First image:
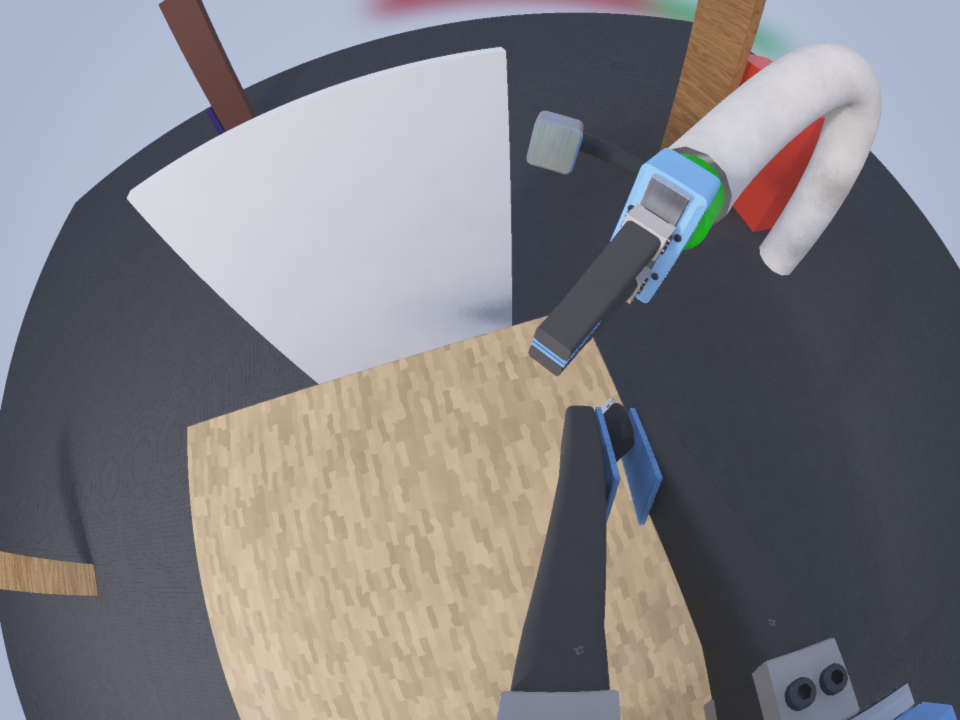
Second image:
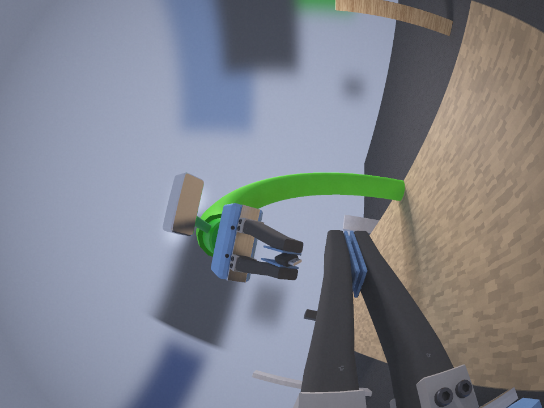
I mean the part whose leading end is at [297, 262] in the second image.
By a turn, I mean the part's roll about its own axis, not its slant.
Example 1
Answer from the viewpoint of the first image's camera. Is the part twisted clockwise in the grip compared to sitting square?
Yes

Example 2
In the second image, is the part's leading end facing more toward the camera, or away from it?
Toward

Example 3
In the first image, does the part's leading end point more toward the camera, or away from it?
Away

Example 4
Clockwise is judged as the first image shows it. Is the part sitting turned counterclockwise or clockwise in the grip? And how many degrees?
Clockwise, 31°
